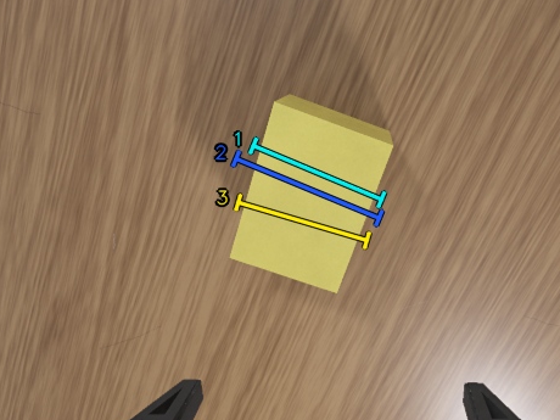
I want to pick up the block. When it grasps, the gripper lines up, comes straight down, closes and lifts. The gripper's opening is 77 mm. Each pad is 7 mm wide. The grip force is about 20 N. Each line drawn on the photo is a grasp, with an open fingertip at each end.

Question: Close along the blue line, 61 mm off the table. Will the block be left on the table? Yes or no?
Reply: Yes
